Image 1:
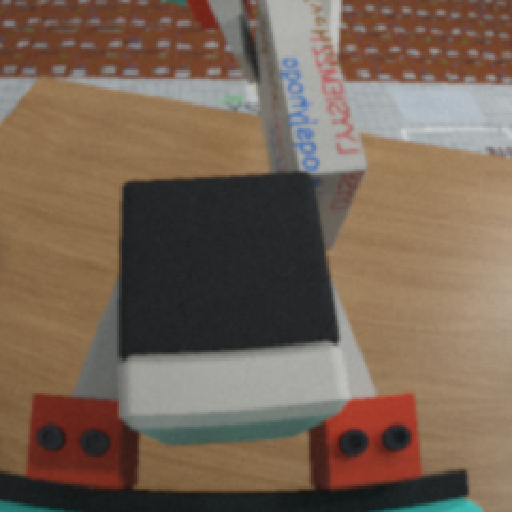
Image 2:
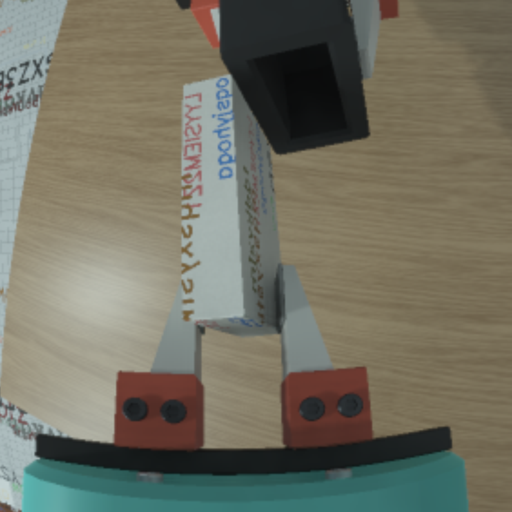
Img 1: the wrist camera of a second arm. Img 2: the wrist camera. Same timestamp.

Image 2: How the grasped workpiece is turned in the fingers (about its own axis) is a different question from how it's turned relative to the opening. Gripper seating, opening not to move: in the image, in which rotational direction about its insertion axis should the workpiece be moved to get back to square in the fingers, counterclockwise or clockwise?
Clockwise
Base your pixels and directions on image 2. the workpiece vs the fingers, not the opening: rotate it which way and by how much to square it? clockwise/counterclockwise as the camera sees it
clockwise, 17°
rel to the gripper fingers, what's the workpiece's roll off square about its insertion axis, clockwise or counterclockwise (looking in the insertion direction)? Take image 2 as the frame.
counterclockwise
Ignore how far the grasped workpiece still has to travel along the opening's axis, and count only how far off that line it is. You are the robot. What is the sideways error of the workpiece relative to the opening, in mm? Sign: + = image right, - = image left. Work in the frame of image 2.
-23.1 mm
